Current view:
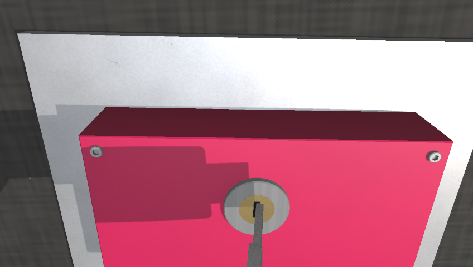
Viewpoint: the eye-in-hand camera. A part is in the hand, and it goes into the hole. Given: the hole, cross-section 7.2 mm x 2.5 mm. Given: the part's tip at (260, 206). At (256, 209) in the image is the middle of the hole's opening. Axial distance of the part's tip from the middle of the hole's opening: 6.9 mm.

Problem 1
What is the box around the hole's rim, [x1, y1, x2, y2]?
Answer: [252, 201, 260, 217]
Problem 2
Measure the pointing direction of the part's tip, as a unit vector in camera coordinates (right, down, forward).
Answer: [0.10, -0.42, 0.90]
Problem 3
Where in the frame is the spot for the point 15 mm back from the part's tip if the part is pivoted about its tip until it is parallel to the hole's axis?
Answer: (263, 237)
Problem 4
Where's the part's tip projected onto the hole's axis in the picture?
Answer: (257, 222)
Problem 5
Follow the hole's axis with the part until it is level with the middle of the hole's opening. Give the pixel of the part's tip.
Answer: (258, 194)
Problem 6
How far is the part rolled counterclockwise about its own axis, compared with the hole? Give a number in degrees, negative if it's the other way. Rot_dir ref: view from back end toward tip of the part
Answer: 3
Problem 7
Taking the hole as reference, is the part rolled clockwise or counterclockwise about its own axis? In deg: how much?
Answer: 3° counterclockwise
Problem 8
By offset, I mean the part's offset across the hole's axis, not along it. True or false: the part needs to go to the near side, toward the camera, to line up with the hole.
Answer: False
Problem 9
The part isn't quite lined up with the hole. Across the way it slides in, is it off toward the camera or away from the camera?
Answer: toward
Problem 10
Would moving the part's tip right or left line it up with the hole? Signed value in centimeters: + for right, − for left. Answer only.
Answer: -0.1
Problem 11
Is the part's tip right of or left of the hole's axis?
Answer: Right
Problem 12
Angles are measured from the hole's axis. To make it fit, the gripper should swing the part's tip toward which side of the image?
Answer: Left
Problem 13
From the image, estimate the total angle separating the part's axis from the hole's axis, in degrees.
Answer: 6
